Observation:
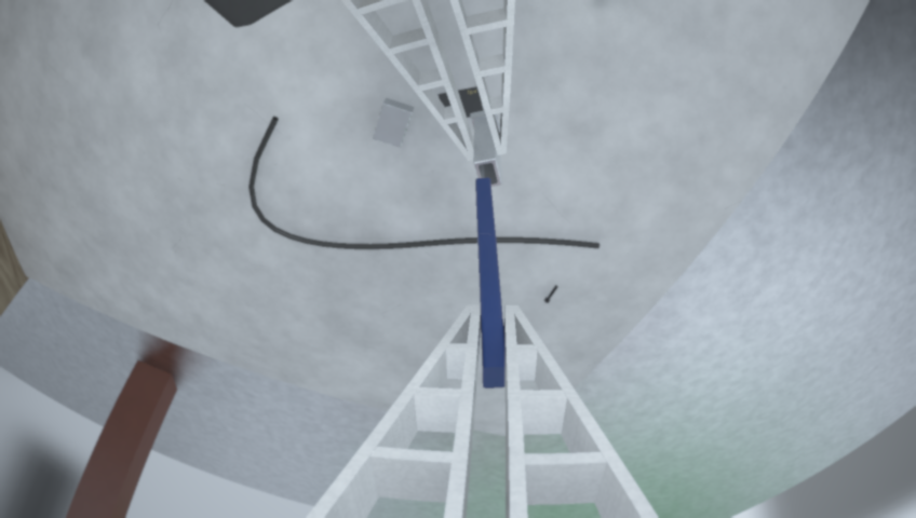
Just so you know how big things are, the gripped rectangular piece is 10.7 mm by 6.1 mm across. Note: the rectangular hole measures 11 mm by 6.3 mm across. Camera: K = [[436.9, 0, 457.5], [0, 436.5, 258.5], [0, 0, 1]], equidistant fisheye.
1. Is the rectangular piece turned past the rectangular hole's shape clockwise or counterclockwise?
clockwise
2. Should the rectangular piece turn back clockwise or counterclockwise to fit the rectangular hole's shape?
counterclockwise
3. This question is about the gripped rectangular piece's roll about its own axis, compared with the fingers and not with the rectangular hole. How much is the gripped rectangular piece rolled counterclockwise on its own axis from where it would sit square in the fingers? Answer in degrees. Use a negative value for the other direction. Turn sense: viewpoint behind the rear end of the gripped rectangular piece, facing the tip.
0
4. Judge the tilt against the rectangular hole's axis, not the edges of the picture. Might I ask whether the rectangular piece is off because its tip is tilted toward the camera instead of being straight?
No
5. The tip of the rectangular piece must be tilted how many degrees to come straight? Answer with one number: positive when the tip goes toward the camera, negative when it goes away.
+3°
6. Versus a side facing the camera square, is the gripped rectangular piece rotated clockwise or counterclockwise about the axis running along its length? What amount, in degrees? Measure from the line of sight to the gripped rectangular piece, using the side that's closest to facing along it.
2 deg clockwise
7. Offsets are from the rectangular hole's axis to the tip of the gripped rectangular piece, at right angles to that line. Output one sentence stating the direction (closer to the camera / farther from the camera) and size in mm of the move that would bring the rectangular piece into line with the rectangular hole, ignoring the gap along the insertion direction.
Move it 1.1 mm farther from the camera.
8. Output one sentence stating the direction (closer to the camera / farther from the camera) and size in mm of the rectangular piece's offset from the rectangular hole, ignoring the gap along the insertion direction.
The rectangular piece is 1.1 mm closer to the camera.
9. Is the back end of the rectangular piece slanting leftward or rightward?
It slants rightward.
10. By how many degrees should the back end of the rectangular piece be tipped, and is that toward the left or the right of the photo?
2°, toward the left.
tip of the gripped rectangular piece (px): (483,189)
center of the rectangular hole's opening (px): (488,174)
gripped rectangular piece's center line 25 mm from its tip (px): (485,229)
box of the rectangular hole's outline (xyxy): [477, 162, 498, 186]
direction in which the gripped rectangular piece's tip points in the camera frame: [0.01, -0.69, 0.73]
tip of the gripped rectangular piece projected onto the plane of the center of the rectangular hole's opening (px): (483,172)
